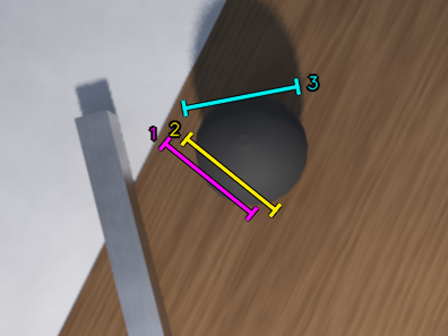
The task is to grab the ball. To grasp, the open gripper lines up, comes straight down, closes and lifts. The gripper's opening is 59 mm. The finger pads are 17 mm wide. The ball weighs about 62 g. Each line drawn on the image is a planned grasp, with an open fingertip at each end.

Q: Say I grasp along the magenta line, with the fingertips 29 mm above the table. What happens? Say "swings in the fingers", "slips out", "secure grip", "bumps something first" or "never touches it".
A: bumps something first
